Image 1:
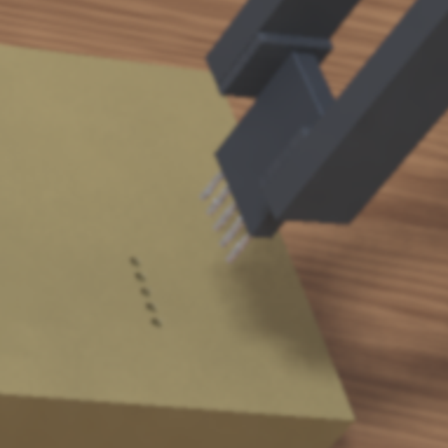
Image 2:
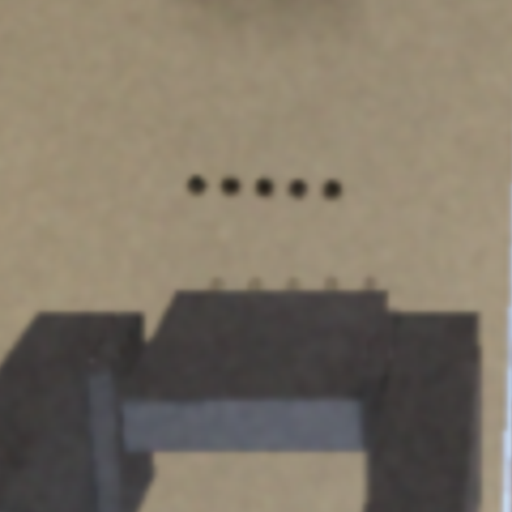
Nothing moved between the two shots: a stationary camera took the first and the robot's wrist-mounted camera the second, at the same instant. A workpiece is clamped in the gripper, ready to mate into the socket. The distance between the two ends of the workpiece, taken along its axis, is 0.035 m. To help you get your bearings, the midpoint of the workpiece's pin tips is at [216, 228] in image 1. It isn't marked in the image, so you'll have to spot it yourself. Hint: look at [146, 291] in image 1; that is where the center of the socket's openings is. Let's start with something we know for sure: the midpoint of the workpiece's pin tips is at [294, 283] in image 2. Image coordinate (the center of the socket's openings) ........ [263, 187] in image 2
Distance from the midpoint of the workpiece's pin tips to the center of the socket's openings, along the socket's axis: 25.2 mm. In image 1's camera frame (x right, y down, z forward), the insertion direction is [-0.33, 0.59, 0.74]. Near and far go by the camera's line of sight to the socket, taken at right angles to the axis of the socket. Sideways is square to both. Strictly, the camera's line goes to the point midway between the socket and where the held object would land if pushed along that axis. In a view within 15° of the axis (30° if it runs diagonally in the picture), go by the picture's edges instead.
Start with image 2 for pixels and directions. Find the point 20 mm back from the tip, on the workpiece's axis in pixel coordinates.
[267, 358]

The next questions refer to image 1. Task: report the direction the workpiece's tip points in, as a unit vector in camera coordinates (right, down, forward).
[-0.33, 0.59, 0.74]

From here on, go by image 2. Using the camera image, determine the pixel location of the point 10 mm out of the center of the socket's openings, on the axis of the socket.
[251, 214]

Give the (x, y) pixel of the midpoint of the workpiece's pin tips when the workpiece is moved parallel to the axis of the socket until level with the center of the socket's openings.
[321, 209]

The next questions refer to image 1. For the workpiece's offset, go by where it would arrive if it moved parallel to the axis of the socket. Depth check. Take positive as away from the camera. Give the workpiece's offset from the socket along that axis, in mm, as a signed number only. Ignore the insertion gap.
-5.7

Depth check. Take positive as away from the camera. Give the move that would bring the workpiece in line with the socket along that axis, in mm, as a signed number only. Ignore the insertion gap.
+5.7

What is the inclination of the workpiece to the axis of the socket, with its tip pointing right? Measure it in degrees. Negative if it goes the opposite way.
0.0

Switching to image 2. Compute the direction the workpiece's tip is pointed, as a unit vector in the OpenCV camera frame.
[-0.01, -0.32, 0.95]

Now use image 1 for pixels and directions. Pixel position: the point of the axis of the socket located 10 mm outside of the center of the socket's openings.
[173, 257]

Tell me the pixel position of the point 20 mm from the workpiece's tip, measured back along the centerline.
[276, 153]

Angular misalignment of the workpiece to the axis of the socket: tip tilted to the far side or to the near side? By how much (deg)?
0.0 degrees

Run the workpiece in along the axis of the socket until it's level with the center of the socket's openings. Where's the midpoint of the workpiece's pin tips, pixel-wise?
[145, 316]
